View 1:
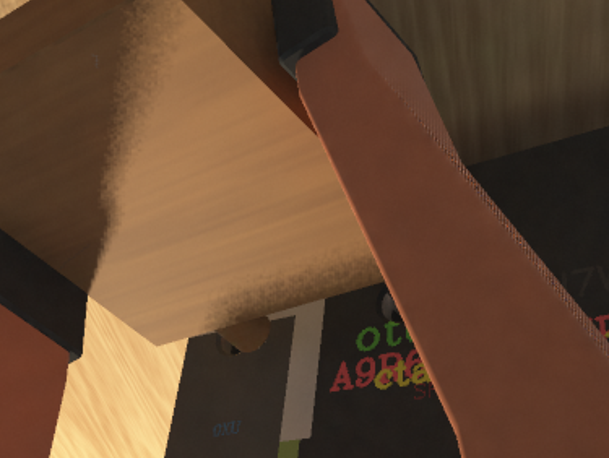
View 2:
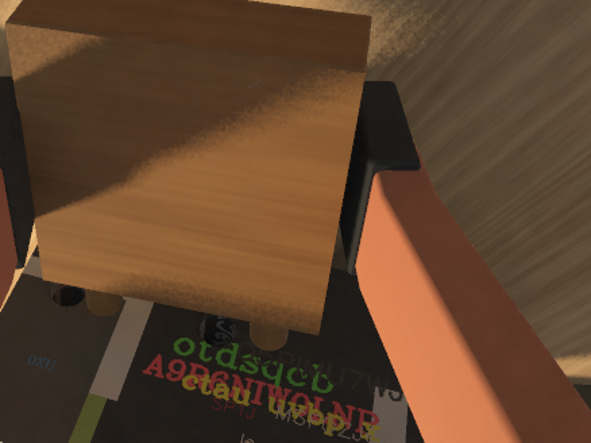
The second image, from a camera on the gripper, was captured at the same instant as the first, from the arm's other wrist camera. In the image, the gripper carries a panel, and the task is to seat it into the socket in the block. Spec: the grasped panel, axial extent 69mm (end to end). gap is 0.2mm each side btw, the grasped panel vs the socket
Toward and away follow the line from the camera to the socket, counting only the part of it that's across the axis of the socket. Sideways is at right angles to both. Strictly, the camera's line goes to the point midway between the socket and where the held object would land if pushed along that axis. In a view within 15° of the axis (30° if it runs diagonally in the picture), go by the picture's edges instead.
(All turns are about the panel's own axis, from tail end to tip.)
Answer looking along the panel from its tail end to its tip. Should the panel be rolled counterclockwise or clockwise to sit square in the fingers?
counterclockwise
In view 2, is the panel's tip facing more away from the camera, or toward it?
away
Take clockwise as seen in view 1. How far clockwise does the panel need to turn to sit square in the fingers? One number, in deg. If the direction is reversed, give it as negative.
-13
